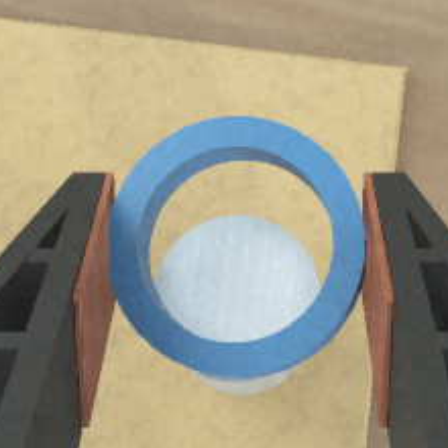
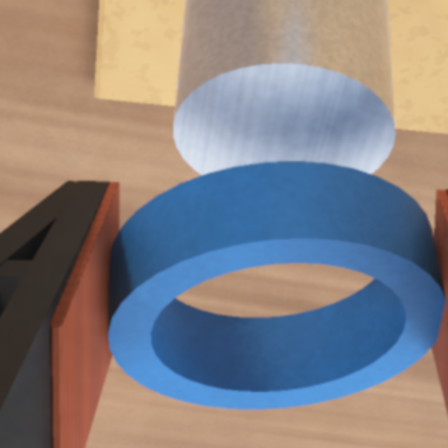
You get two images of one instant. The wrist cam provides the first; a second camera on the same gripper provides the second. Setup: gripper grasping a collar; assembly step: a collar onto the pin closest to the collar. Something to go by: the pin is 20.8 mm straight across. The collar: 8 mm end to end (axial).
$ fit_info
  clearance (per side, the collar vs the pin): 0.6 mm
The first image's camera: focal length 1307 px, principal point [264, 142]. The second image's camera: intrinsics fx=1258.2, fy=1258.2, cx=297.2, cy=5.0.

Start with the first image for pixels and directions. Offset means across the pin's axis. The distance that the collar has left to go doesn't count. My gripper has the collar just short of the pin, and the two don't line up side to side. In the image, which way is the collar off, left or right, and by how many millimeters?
Right, 0.8 mm
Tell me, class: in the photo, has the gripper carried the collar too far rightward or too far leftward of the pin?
It has carried it too far rightward.
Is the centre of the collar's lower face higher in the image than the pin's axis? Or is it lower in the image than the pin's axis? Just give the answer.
Higher
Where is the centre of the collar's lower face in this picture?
[242, 252]
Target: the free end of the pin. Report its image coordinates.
[236, 297]
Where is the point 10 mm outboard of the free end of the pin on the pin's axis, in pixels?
[235, 288]
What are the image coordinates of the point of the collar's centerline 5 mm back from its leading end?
[237, 246]
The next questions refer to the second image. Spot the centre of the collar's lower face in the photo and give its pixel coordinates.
[272, 255]
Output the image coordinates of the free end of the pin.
[284, 135]
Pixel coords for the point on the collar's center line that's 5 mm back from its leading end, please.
[276, 304]
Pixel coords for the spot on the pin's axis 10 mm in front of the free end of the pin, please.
[282, 226]
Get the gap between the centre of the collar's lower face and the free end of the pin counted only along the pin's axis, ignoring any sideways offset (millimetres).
10.4 mm
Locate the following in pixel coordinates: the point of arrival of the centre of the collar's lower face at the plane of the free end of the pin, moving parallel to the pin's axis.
[274, 161]
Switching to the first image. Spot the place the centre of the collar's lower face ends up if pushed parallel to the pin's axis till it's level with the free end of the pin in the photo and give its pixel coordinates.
[243, 264]
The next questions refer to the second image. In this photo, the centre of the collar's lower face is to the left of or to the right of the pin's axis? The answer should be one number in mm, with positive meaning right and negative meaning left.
-0.8
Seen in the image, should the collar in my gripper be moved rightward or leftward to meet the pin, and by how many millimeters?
Rightward, 0.8 mm
